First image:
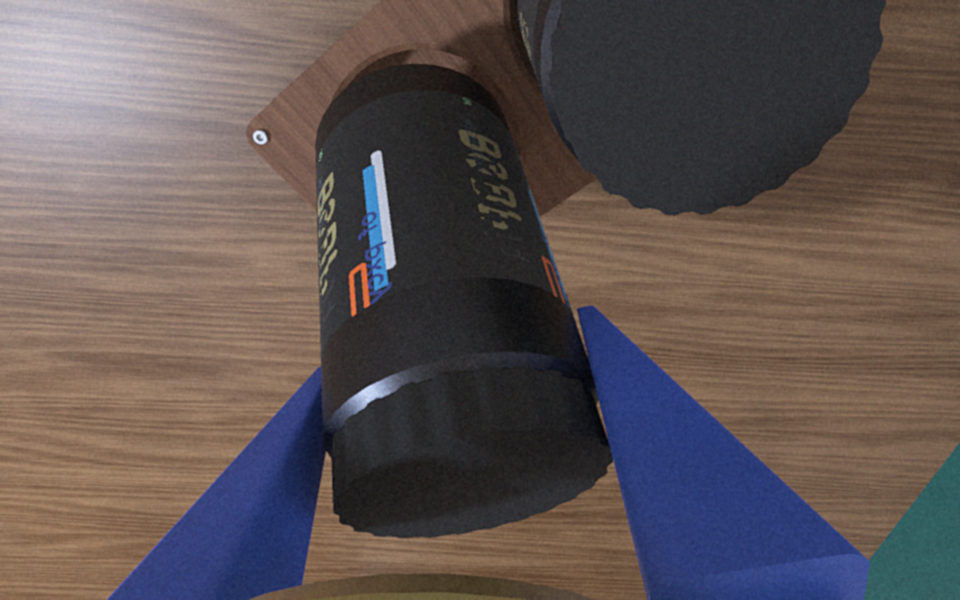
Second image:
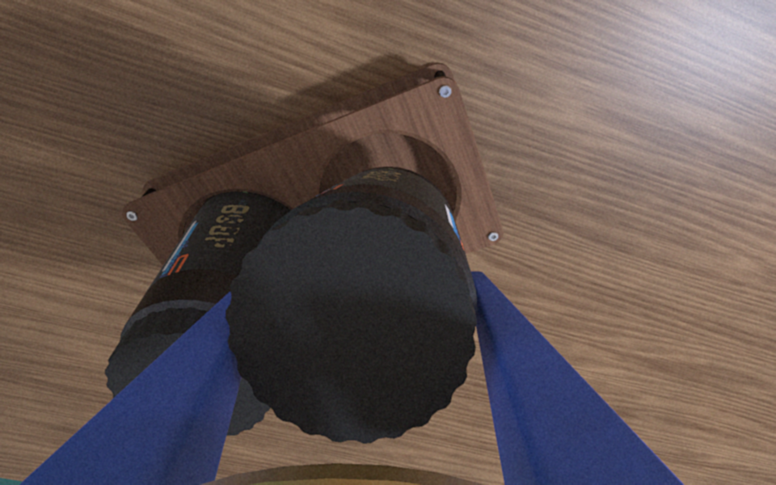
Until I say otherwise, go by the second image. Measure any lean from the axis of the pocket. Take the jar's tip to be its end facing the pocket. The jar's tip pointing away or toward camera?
away
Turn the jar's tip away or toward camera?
toward
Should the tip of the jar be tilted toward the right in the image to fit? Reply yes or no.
no
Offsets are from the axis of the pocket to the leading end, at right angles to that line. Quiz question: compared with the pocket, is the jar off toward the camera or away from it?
Away from it
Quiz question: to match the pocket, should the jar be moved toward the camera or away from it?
Toward it
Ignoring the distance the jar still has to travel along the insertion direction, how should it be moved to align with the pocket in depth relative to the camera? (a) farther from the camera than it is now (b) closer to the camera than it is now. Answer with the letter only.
b
